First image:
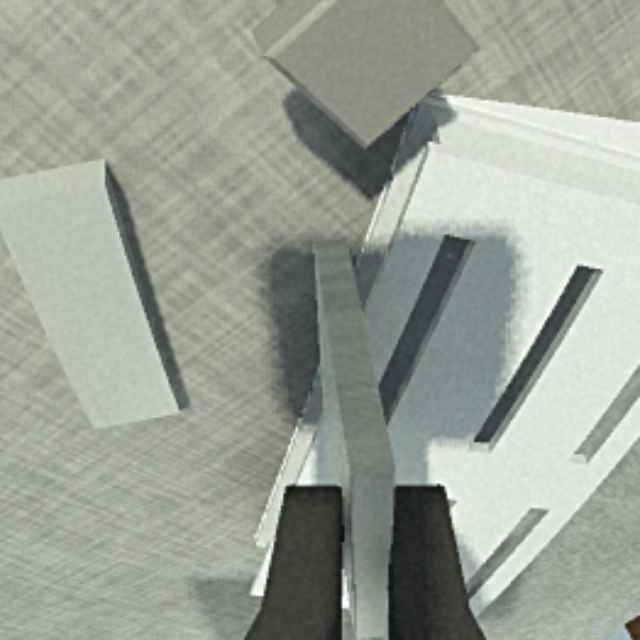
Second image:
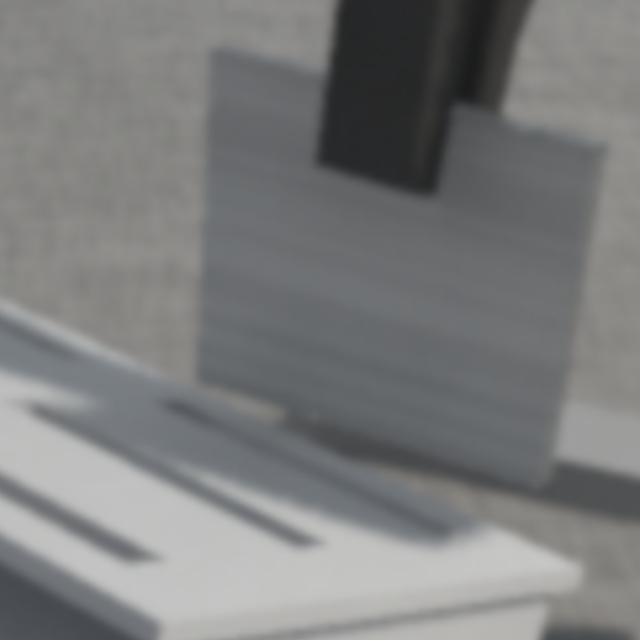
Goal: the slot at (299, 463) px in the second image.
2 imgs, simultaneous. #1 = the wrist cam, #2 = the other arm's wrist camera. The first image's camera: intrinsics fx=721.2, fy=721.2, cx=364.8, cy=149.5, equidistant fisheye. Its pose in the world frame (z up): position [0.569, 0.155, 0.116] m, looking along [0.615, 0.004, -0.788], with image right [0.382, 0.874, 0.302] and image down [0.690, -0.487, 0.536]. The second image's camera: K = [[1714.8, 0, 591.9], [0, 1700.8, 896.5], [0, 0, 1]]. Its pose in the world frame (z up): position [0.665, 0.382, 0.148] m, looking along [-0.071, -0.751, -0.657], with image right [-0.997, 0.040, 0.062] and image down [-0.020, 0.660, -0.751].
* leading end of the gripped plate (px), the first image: (334, 354)
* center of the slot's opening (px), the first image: (409, 349)
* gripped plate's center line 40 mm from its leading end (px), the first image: (362, 526)
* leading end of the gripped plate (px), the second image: (370, 430)
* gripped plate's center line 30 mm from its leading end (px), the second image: (391, 234)
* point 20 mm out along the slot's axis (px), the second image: (324, 330)
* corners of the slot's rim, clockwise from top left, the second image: (149, 400), (179, 400), (463, 532), (435, 535)
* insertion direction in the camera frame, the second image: [-0.25, 0.87, 0.43]
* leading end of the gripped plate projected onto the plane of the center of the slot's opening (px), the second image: (364, 458)
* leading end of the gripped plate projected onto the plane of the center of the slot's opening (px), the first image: (334, 339)

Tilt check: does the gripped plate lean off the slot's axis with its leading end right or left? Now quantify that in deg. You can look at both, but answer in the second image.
right, 5 degrees

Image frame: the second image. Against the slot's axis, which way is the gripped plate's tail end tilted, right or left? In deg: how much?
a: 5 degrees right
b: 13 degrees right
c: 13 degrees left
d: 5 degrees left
d

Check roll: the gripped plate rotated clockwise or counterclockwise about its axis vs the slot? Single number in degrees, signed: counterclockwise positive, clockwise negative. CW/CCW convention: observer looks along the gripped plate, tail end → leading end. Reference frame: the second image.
16

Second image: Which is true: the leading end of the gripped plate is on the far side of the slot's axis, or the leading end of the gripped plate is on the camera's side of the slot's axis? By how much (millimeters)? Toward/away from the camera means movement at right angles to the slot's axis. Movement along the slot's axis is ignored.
far side, 13 mm

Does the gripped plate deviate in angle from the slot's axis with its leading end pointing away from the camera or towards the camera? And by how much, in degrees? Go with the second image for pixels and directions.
away, 7 degrees

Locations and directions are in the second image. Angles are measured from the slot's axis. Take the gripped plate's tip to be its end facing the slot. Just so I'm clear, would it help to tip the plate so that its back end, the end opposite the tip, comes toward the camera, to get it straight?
No

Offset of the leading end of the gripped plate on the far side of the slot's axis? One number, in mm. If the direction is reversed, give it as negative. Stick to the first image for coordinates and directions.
-4

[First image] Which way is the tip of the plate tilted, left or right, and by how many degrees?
Left, 8 degrees
